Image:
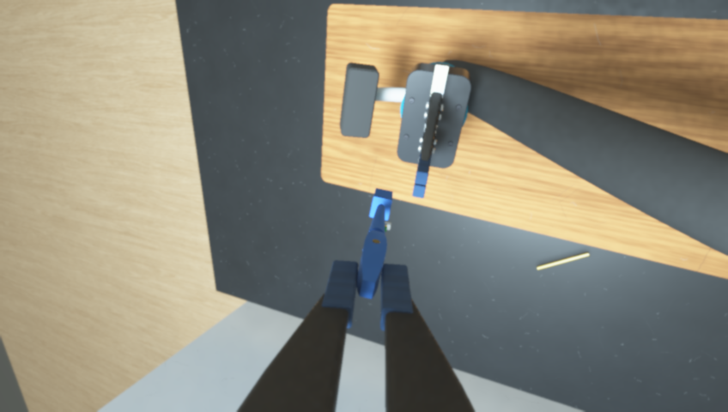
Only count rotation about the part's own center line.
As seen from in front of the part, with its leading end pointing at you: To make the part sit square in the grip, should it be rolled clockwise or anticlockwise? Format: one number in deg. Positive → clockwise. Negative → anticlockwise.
+8
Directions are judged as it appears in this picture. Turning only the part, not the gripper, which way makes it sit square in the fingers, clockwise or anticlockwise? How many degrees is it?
Anticlockwise, 8 deg
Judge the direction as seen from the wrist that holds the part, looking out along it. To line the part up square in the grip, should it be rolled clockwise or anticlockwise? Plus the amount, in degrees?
Anticlockwise, 8 deg
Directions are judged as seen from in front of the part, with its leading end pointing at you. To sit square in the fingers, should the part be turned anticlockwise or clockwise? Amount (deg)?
Clockwise, 8 deg
